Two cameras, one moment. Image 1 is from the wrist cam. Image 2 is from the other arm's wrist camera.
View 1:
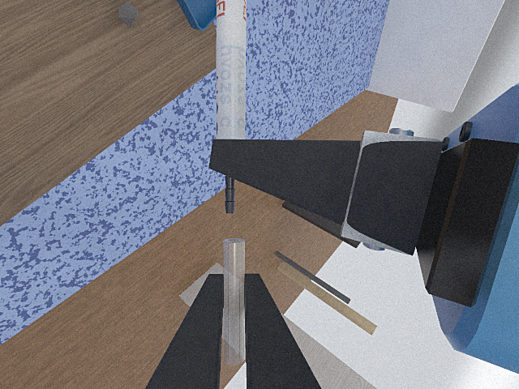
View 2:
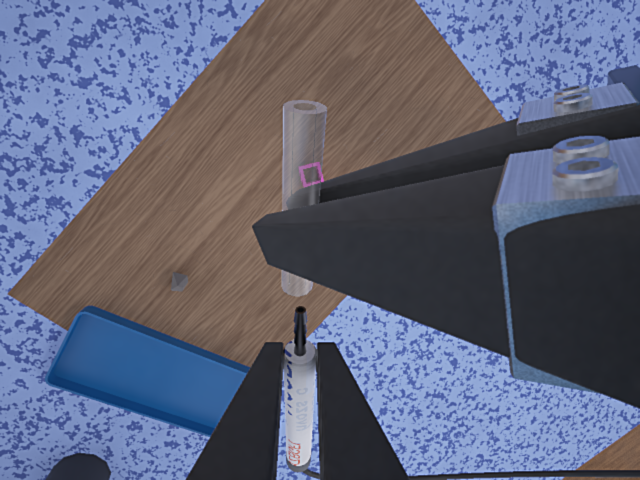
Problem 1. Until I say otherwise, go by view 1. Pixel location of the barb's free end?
[229, 212]

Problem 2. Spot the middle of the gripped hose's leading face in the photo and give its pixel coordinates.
[233, 240]

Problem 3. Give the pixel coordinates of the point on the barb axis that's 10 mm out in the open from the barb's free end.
[229, 236]

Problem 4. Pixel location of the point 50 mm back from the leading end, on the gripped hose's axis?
[233, 355]

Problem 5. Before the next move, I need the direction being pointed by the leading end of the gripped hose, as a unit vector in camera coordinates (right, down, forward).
[0.00, -1.00, -0.04]

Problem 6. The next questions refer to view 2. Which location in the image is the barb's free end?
[300, 309]

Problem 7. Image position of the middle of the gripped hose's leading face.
[296, 285]

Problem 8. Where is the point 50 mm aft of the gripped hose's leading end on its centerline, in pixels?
[304, 114]

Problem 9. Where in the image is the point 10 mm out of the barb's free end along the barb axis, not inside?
[300, 286]

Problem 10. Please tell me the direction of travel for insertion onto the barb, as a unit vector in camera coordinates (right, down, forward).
[-0.04, 0.81, 0.59]

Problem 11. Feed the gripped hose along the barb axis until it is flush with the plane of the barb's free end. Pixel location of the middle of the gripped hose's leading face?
[296, 313]

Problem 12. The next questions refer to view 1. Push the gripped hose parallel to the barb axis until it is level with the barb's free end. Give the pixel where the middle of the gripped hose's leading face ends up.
[234, 212]

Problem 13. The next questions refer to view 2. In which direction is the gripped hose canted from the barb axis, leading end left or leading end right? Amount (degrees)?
left, 2 degrees

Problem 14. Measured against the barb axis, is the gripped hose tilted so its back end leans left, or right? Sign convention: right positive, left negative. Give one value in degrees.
2

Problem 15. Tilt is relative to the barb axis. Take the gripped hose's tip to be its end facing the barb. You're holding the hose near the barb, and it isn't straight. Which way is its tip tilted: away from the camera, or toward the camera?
away

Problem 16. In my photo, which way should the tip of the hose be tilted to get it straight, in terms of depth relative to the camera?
Toward the camera

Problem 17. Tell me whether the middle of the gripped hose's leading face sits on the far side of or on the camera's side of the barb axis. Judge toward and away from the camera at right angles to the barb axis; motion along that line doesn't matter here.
camera's side

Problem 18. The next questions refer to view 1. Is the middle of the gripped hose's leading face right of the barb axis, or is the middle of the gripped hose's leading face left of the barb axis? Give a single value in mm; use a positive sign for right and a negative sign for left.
1.8

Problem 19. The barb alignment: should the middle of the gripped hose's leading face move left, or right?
left
